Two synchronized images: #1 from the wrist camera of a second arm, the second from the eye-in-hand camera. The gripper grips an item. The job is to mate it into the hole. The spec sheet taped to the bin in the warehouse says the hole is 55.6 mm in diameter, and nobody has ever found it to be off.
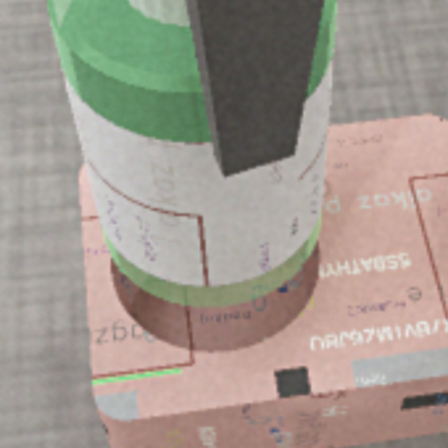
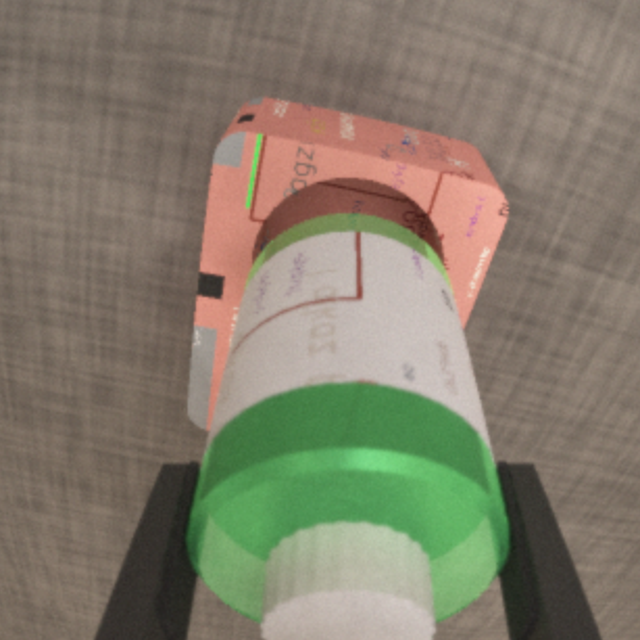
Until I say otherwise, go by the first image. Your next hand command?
It's lined up and straight, so push it straight in.
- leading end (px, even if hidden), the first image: x=212, y=215
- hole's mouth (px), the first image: x=216, y=258
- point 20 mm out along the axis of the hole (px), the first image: x=212, y=216
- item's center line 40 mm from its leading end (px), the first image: x=204, y=113
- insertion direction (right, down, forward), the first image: [-0.02, 0.54, 0.84]
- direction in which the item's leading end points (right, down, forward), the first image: [-0.02, 0.54, 0.84]
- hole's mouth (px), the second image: x=348, y=267
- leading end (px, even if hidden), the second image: x=348, y=305
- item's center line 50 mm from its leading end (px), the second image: x=348, y=441
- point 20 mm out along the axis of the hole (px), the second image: x=348, y=304
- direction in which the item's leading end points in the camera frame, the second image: [0.00, -0.65, 0.76]
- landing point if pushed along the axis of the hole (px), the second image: x=348, y=267
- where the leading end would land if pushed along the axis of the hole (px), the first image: x=216, y=258
